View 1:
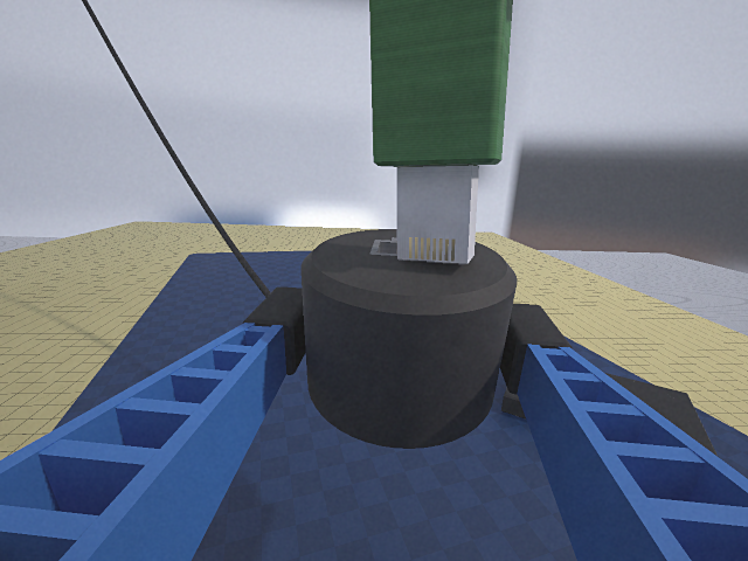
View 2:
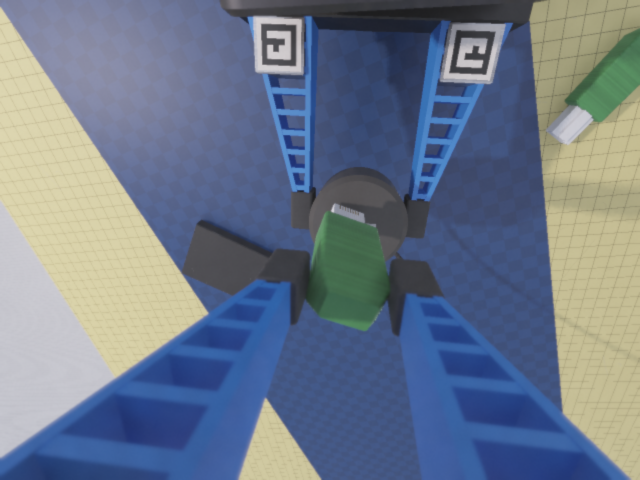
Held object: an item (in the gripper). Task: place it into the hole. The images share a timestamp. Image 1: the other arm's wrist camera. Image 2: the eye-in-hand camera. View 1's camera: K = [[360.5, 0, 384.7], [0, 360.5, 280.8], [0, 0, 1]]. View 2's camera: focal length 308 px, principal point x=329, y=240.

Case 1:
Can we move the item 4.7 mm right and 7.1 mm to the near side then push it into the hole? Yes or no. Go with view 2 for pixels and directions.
No. That move goes the wrong way. Swing the item's tail end 4 degrees left and 7 degrees to the near side, pivoting on its tip. Twist it 17 degrees counterclockwise, as seen from its tail end. Shift the item 4.7 mm right and 7.1 mm to the far side. Then slide it straight in.
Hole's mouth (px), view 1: x=409, y=249
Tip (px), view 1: x=436, y=258
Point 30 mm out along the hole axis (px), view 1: x=422, y=65
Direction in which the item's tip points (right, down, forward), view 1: [0.02, 0.96, 0.28]
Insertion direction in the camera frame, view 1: [-0.04, 0.92, 0.40]
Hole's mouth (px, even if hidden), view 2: x=356, y=234
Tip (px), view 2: x=345, y=215
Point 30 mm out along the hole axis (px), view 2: x=355, y=267
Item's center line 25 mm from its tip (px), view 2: x=346, y=248
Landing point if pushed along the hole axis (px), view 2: x=346, y=215
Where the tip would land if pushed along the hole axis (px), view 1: x=435, y=263

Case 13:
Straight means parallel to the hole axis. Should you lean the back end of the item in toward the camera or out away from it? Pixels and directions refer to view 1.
toward

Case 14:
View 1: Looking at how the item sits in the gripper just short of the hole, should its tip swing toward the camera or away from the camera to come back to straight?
Its tip should swing 7° away from the camera.
